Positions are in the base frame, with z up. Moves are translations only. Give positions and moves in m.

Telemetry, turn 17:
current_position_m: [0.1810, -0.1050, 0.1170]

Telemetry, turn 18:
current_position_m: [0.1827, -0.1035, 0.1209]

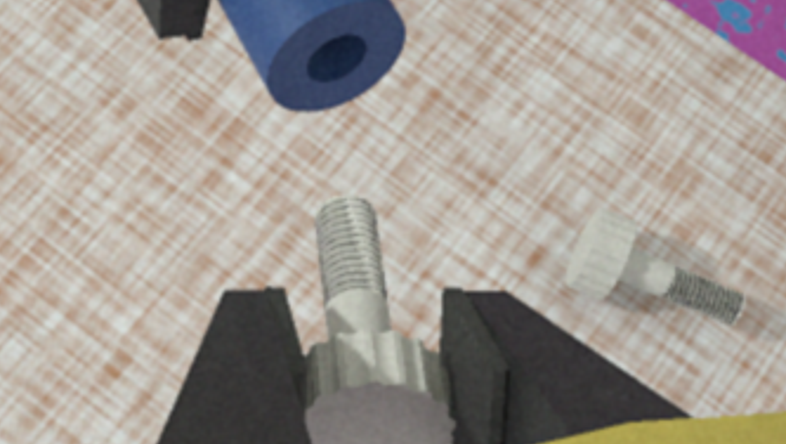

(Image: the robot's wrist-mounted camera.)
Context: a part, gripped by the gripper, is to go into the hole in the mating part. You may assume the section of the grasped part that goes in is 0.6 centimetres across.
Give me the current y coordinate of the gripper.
-0.1035 m

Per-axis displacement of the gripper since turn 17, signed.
[0.0017, 0.0015, 0.0039]
